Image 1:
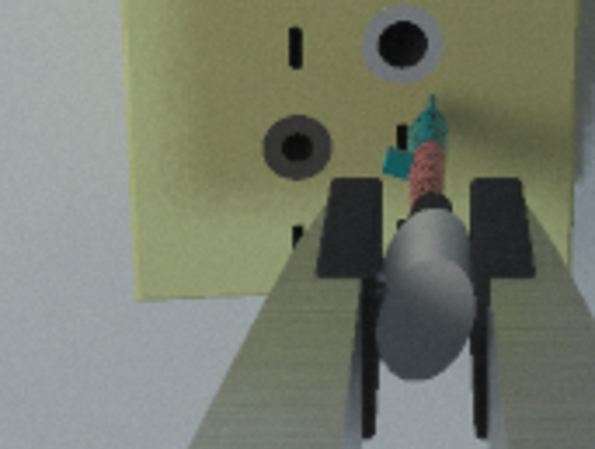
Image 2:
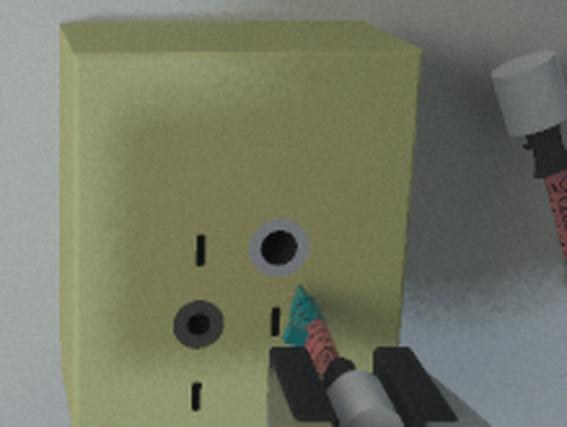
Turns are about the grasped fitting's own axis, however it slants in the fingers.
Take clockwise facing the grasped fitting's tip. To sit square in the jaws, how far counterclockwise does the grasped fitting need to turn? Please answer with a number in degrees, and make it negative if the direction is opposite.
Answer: -17
